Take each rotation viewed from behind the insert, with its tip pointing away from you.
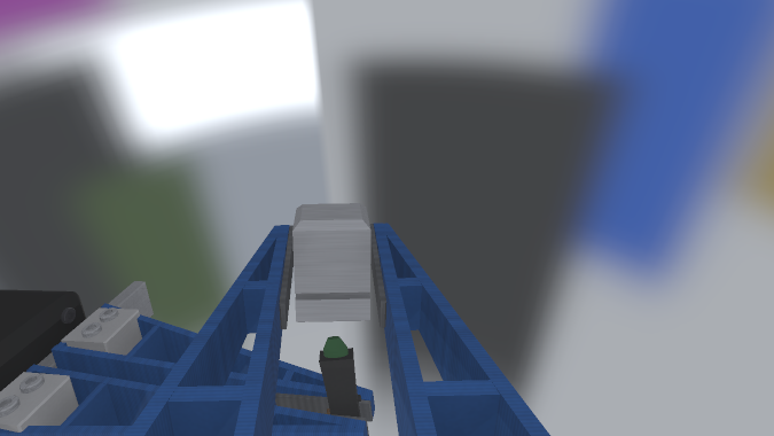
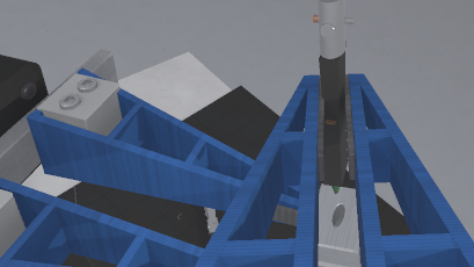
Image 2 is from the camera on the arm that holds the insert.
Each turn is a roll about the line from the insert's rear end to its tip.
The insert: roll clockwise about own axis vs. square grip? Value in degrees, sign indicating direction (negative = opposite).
12
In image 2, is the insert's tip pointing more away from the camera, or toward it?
Away
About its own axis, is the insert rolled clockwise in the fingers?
Yes
